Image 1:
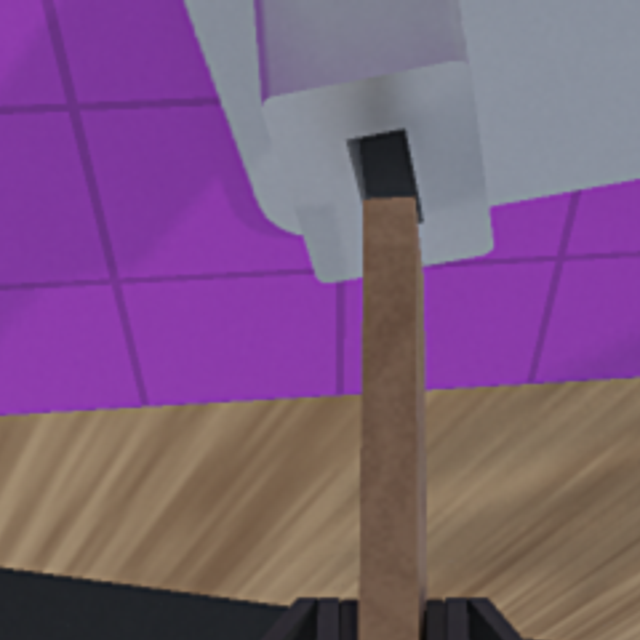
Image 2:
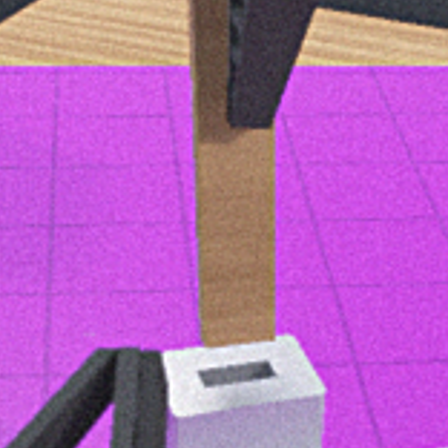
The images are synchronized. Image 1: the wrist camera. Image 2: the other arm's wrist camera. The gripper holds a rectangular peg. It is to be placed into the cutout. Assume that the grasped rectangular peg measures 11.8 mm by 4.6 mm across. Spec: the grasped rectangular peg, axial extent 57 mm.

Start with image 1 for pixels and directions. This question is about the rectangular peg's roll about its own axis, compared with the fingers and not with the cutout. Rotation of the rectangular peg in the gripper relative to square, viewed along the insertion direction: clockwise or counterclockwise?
Counterclockwise
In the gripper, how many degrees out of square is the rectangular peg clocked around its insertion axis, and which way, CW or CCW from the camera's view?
5° CCW
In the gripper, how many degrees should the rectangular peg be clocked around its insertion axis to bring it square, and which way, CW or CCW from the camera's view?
5° CW
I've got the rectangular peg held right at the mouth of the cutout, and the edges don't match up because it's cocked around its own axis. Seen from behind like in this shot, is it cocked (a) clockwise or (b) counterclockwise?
a
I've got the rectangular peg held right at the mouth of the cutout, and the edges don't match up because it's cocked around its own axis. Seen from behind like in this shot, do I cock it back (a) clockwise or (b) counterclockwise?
b
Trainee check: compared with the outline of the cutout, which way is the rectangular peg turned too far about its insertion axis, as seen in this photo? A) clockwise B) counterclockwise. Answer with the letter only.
A
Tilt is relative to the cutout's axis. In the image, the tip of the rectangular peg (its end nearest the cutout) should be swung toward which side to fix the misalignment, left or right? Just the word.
left
